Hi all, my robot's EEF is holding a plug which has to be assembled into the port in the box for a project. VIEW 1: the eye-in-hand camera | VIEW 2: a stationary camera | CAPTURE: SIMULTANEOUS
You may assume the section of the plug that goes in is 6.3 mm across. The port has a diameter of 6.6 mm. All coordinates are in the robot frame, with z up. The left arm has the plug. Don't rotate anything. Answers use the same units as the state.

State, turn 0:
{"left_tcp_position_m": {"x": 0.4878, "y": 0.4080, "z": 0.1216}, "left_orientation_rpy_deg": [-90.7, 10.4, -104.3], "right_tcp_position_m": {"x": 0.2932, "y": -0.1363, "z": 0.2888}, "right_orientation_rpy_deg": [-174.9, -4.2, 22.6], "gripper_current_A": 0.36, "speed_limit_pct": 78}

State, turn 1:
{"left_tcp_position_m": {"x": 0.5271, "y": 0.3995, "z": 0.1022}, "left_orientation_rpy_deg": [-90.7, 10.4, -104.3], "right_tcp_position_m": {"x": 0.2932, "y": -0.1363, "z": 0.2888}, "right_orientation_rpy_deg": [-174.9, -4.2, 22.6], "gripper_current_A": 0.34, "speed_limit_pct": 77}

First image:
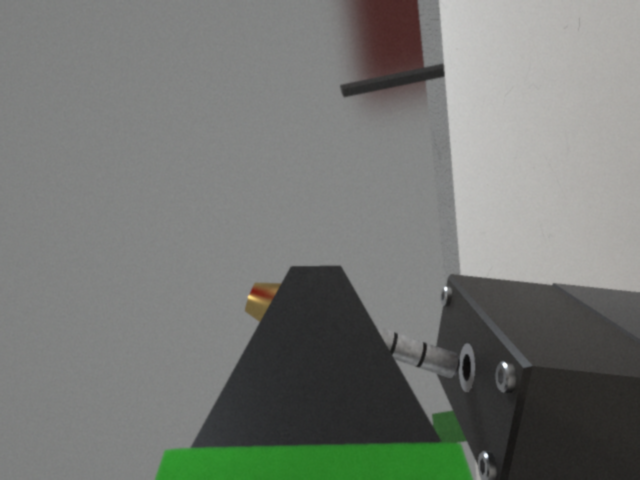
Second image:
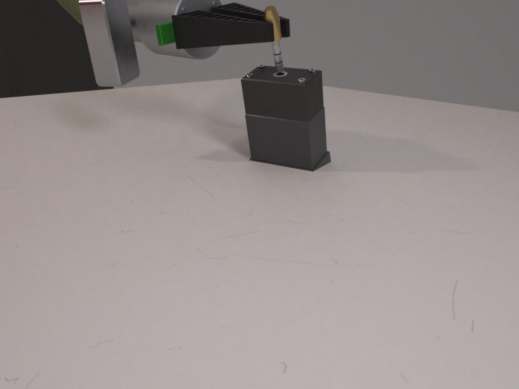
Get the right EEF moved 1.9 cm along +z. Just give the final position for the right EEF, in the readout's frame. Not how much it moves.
{"x": 0.2932, "y": -0.1363, "z": 0.3078}

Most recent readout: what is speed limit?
77%
